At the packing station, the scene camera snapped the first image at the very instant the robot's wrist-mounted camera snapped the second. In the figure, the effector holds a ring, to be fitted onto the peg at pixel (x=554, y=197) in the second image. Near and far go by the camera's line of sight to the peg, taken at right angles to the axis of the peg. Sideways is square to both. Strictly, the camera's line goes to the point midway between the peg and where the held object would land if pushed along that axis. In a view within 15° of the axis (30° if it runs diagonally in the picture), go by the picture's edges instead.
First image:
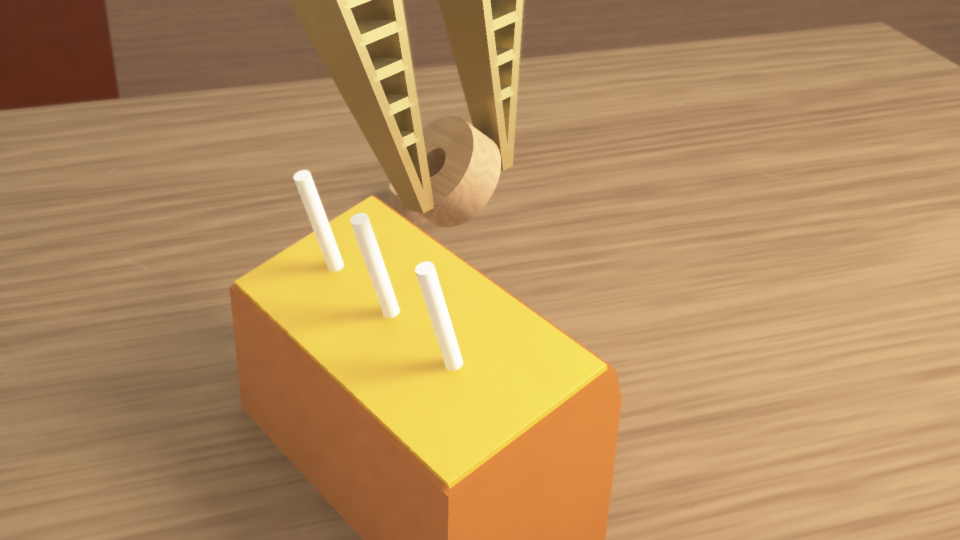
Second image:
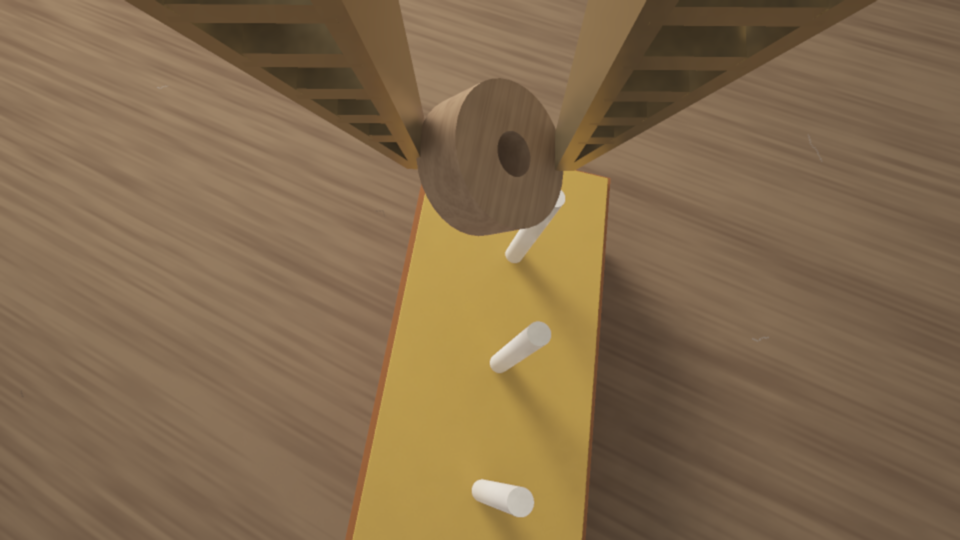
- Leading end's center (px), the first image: (462, 181)
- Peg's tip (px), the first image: (424, 268)
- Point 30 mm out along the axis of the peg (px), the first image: (403, 199)
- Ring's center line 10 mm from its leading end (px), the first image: (442, 168)
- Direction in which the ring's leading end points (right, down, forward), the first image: [0.64, 0.38, 0.67]
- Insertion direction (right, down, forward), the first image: [0.20, 0.73, 0.66]
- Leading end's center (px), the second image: (473, 167)
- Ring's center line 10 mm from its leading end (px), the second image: (500, 158)
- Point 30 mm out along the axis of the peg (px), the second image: (594, 139)
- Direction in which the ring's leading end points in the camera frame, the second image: [-0.66, 0.07, 0.75]
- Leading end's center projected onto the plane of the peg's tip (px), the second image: (462, 198)
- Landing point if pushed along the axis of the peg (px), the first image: (472, 219)

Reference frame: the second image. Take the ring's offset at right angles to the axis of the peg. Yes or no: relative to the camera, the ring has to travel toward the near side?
No

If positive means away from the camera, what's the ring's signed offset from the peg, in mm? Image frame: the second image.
-14 mm

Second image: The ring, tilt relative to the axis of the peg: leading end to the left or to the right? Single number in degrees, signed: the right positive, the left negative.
-33

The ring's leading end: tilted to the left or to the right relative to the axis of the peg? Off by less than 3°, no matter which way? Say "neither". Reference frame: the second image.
Left

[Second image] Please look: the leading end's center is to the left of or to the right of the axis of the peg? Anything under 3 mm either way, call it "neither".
Left

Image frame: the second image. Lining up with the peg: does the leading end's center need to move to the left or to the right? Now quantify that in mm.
23 mm right
